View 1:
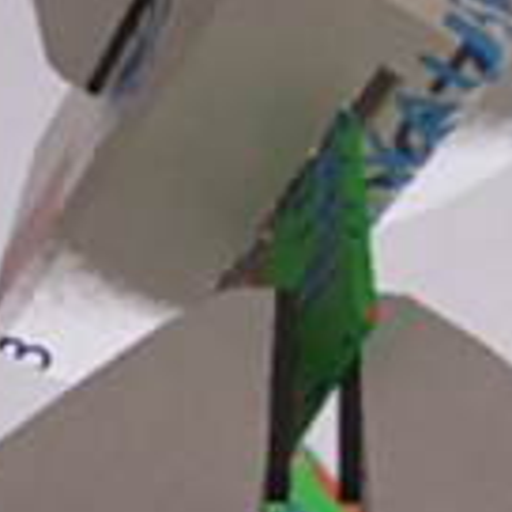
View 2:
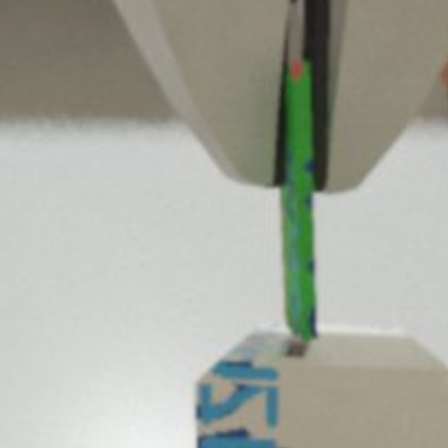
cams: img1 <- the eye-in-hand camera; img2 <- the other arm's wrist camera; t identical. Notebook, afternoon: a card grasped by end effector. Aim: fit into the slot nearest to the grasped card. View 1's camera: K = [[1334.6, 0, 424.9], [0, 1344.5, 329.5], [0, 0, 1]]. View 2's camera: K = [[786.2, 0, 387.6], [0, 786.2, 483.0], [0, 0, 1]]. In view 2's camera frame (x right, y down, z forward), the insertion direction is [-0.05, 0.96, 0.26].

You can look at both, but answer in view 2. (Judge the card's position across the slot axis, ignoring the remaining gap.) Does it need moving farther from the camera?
No.
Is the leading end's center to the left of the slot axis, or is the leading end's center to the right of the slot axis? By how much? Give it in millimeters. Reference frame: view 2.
0.4 mm right
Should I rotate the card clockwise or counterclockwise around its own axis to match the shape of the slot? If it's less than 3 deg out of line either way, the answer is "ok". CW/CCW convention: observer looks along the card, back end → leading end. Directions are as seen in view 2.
clockwise
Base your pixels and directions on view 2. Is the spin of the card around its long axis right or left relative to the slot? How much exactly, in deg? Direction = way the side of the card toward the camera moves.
8.0 deg right
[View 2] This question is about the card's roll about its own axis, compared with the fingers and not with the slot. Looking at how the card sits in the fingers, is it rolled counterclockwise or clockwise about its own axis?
clockwise
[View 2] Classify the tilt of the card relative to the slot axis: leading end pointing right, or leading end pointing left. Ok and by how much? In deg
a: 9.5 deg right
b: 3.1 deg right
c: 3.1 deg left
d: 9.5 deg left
b
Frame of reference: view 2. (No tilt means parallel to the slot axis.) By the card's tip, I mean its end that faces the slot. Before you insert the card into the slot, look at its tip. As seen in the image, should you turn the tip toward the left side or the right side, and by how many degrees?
The left side, 3.1 degrees
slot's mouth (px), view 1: (327, 158)
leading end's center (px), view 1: (301, 196)
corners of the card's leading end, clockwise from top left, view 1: (338, 107), (357, 114), (267, 277), (250, 272)
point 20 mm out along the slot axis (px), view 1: (326, 274)
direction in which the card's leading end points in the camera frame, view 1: [-0.10, -0.67, 0.73]
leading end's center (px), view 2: (299, 332)
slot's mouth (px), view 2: (296, 347)
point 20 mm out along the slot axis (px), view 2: (299, 190)
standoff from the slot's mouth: 1.5 mm
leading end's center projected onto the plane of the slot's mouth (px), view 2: (299, 343)
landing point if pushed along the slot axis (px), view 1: (301, 188)
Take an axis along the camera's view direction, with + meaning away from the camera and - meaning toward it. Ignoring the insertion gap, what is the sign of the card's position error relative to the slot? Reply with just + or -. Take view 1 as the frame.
+
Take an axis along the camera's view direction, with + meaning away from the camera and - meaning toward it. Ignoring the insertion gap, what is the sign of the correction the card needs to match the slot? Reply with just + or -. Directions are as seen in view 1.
-
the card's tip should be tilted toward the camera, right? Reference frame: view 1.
no
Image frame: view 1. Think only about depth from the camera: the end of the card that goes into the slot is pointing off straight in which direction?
Toward the camera
